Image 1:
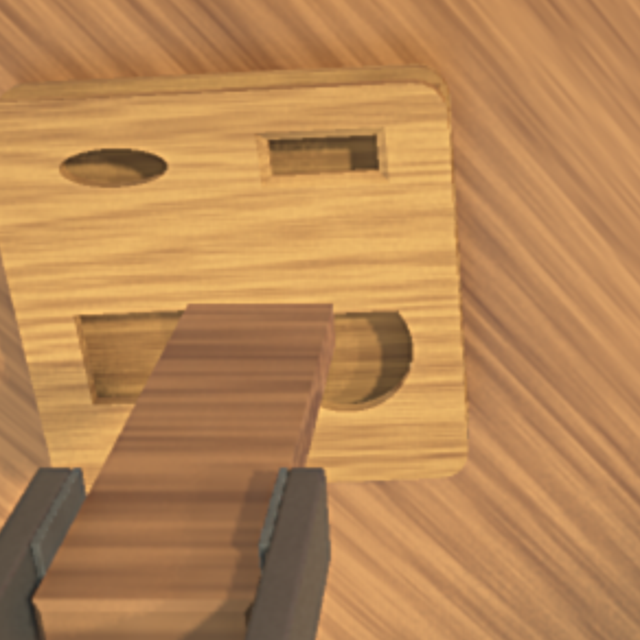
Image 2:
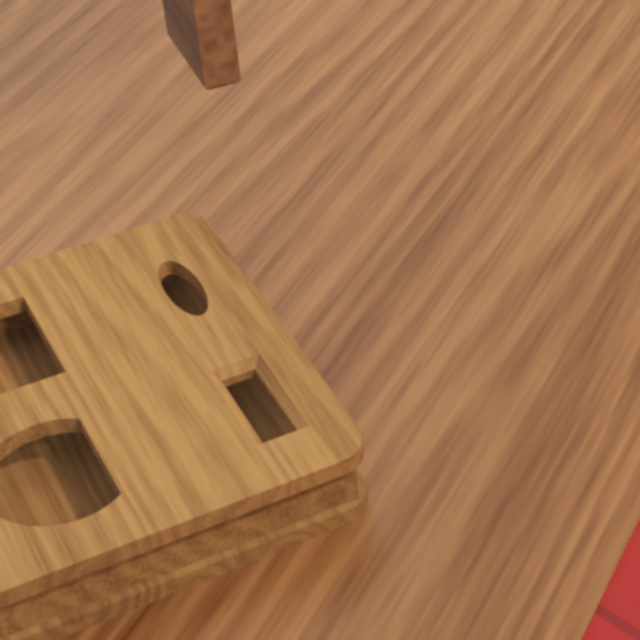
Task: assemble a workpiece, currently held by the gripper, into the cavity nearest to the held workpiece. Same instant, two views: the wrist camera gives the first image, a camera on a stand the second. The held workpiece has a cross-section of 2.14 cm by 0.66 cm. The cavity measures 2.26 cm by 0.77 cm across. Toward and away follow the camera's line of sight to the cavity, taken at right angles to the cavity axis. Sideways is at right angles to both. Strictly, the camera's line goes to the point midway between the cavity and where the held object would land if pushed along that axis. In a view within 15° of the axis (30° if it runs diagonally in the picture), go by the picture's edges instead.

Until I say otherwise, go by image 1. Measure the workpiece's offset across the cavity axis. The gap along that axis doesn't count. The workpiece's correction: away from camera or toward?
Toward the camera.
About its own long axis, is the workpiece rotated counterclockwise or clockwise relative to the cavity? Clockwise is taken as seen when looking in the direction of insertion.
Clockwise
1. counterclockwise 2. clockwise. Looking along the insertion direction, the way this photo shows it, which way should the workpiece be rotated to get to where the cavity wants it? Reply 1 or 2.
1
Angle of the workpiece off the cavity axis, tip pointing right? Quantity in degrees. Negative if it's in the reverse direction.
0
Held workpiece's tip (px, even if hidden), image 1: [263, 321]
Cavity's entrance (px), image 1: [322, 158]
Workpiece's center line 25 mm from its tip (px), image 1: [235, 395]
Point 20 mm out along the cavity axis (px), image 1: [311, 187]
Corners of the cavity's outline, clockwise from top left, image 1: [265, 142], [375, 137], [379, 174], [270, 179]
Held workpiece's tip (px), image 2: [204, 60]
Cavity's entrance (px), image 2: [257, 398]
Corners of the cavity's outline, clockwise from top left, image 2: [220, 373], [253, 362], [296, 423], [261, 436]
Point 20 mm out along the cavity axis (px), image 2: [247, 325]
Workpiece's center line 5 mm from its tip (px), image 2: [200, 36]
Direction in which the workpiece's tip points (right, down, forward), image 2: [-0.01, 0.77, 0.64]
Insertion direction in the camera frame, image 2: [-0.01, 0.77, 0.64]
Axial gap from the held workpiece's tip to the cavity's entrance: 82.5 mm
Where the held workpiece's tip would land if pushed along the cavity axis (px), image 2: [252, 400]
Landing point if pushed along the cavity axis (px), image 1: [323, 163]
